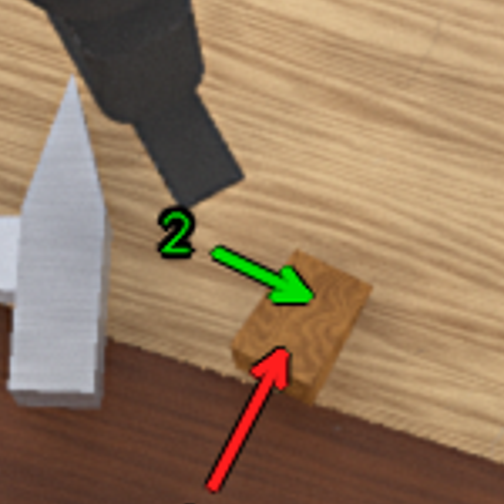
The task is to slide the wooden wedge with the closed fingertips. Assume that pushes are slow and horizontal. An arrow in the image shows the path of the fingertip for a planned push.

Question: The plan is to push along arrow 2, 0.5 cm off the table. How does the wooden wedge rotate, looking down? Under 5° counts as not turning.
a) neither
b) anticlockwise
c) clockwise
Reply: c
